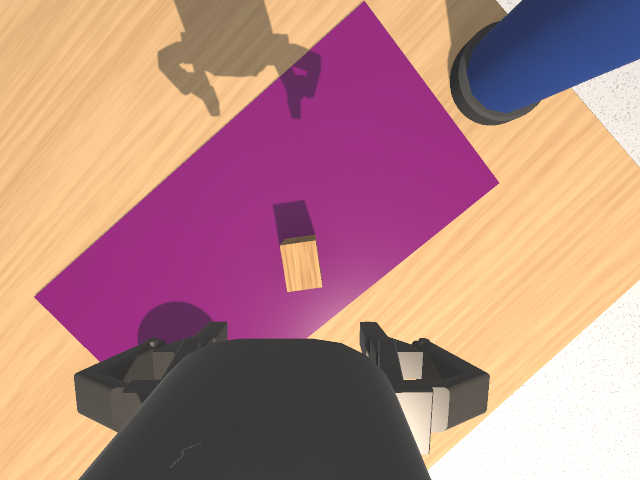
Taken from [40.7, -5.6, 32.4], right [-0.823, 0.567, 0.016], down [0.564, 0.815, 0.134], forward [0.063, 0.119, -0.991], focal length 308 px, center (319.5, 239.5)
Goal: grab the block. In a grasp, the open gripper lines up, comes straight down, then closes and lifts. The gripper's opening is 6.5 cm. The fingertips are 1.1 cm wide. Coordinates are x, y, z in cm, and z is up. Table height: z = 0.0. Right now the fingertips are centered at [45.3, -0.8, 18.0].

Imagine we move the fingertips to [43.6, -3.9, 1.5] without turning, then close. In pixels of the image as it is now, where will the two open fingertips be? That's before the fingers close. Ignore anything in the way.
[269, 229] and [333, 229]

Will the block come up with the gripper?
No.

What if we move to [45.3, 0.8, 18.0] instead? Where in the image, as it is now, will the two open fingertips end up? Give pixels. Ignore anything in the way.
[247, 358] and [377, 358]

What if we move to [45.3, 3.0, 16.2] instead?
[278, 372] and [392, 372]

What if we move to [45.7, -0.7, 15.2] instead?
[236, 317] and [347, 318]

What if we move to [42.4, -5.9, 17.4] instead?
[216, 214] and [350, 215]

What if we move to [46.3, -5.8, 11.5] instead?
[198, 242] and [293, 243]

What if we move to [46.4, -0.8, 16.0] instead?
[221, 328] and [338, 328]

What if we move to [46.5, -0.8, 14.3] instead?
[228, 317] and [334, 317]

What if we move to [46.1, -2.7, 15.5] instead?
[209, 296] and [324, 296]
